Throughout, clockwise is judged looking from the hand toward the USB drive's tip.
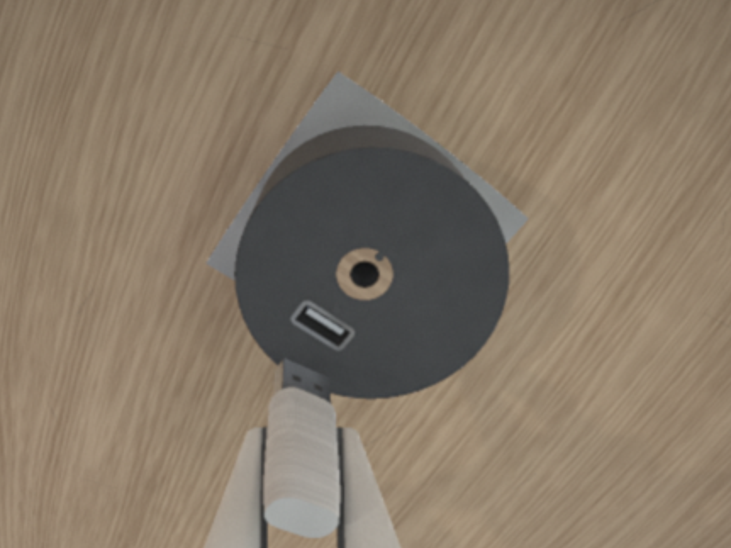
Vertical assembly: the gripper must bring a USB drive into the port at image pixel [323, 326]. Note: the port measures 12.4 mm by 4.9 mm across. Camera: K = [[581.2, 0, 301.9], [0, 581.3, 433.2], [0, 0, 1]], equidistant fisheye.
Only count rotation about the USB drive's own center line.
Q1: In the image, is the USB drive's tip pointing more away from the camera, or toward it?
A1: away
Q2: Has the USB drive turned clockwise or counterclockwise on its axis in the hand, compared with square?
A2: clockwise
